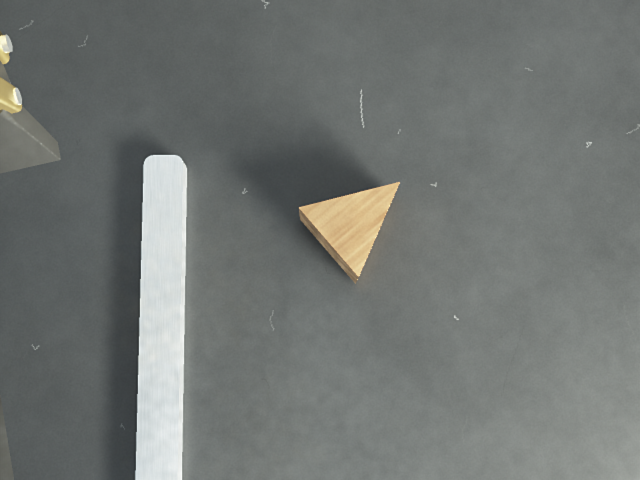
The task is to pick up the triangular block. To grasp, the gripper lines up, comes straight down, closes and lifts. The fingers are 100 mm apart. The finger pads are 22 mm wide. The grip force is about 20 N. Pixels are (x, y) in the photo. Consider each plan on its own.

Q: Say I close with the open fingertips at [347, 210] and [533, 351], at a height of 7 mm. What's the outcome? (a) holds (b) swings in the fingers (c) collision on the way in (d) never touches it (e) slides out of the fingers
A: c

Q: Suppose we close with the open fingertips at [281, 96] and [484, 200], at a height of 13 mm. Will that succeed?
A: No.

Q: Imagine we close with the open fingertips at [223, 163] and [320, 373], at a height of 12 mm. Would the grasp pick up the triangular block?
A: No.

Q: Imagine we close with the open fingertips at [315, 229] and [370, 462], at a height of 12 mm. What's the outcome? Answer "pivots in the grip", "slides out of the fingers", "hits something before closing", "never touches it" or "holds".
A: hits something before closing
